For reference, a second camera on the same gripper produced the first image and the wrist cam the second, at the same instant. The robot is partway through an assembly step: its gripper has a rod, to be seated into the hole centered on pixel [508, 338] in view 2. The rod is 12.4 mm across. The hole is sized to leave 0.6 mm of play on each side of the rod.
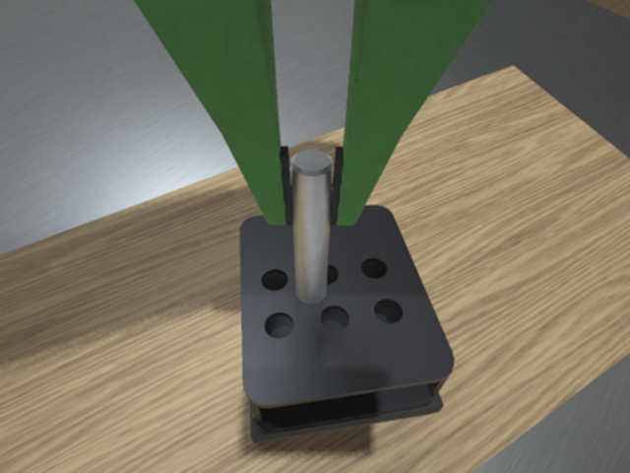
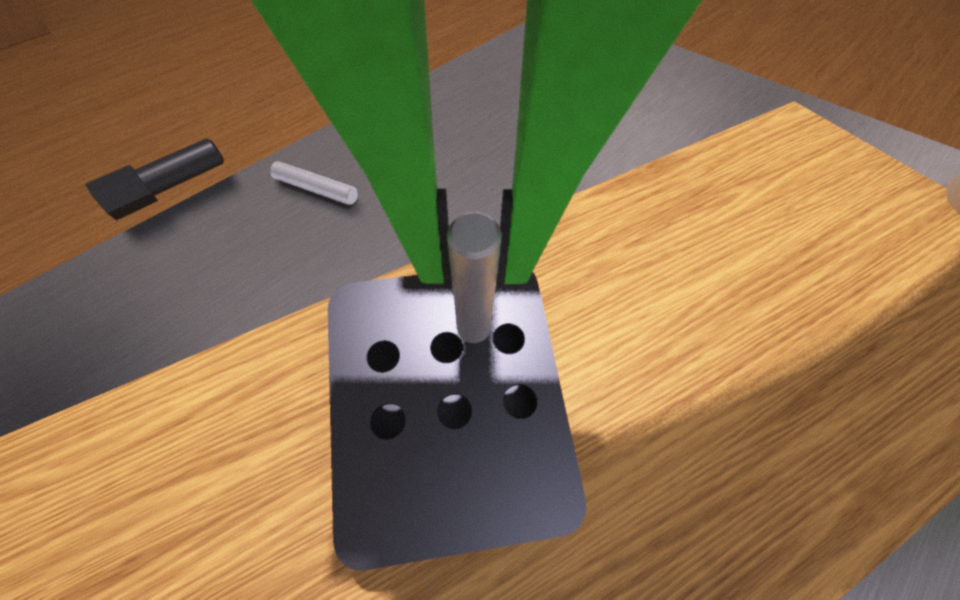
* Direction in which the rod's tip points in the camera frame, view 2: [-0.01, 0.39, 0.92]
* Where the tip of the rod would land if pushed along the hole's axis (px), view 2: (473, 344)
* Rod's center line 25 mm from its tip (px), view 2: (473, 301)
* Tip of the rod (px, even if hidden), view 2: (473, 327)
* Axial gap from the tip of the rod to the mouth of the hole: 22.0 mm
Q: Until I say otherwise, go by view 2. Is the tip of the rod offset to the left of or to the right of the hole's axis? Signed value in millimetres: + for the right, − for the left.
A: -13.9
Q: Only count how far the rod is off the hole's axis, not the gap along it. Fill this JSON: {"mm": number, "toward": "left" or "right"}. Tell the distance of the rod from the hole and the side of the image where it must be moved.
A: {"mm": 13.9, "toward": "right"}
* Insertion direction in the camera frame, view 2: [-0.01, 0.38, 0.92]
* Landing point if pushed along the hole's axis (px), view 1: (310, 320)
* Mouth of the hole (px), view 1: (279, 325)
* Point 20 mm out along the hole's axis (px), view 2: (512, 322)
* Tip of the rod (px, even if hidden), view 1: (311, 292)
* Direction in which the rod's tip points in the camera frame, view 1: [-0.01, 0.68, 0.73]
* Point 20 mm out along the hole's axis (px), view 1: (276, 300)
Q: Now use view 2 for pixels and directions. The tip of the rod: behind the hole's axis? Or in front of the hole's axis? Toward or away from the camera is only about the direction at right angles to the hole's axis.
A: In front
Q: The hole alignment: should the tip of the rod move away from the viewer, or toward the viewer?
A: Away
